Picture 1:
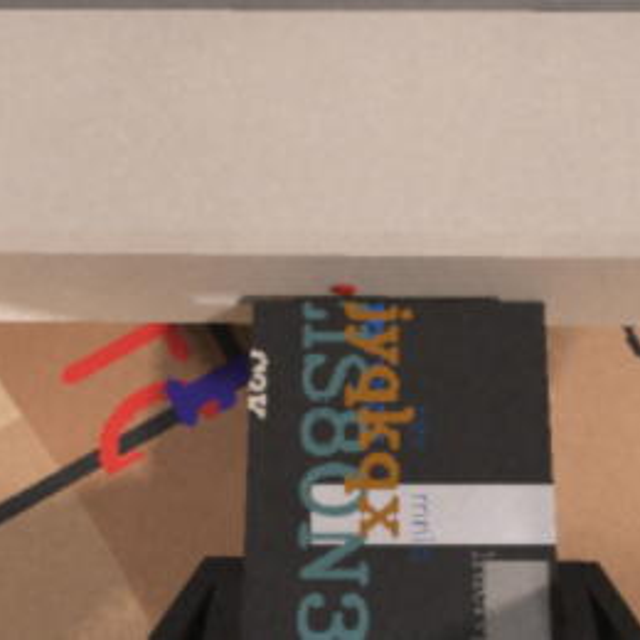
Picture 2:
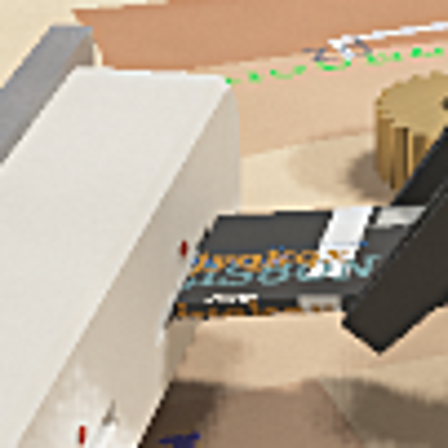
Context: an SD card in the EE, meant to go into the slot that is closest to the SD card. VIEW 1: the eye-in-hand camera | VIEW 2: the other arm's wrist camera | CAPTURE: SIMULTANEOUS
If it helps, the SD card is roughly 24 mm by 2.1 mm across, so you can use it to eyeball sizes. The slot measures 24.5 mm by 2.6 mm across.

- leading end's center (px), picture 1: (398, 305)
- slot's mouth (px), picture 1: (345, 300)
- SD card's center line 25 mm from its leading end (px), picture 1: (400, 617)
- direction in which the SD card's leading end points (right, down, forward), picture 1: [0.01, -0.86, 0.51]
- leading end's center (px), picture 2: (196, 265)
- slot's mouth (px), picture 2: (184, 283)
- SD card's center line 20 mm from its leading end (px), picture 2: (359, 257)
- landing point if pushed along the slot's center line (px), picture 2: (193, 265)
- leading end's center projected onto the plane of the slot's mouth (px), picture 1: (398, 300)
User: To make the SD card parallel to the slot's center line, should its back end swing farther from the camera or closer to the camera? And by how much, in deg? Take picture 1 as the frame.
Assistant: farther, 7°
